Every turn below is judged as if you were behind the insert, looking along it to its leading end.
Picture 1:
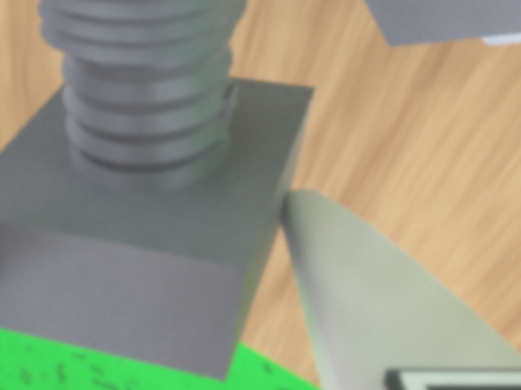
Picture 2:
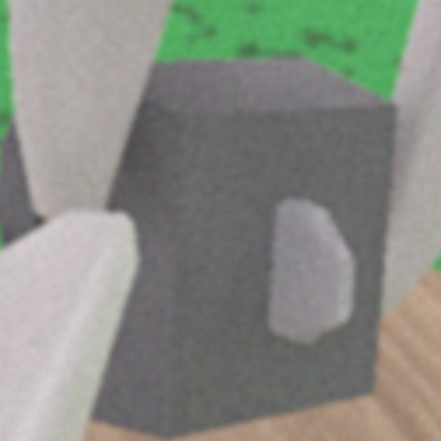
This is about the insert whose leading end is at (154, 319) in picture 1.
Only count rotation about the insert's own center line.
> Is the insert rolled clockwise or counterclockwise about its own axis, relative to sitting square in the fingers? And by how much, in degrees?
20° clockwise

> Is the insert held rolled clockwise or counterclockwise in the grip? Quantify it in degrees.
20° clockwise
